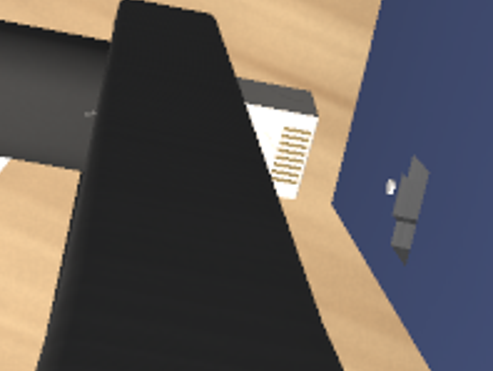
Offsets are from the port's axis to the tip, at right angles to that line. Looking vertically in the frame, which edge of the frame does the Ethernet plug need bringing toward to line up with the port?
The bottom edge
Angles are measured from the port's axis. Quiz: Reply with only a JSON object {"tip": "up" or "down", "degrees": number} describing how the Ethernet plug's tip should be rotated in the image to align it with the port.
{"tip": "down", "degrees": 1.6}
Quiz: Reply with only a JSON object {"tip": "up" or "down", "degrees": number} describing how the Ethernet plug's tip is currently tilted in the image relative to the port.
{"tip": "up", "degrees": 1.6}
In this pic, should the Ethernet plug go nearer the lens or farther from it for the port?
Farther
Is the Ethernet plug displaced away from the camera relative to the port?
No
